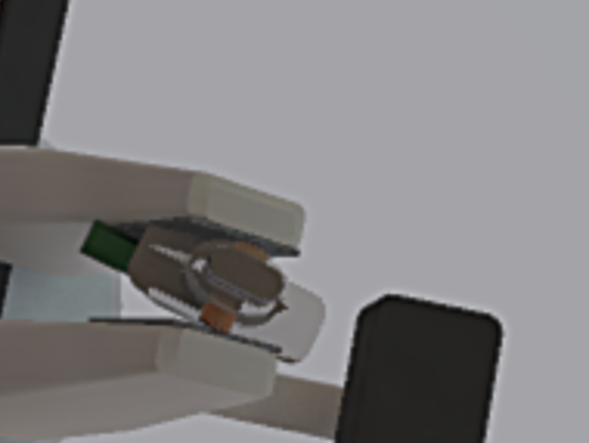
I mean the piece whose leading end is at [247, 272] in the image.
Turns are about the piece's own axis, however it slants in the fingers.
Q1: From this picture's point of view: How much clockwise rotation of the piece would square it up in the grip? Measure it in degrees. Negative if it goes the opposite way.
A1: -15

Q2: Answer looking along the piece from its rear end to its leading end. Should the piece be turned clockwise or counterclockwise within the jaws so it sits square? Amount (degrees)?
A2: Clockwise, 15 degrees

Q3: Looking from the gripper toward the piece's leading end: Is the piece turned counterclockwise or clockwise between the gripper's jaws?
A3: Counterclockwise

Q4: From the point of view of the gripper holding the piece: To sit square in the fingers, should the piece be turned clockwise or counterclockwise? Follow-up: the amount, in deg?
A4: Clockwise, 15 degrees
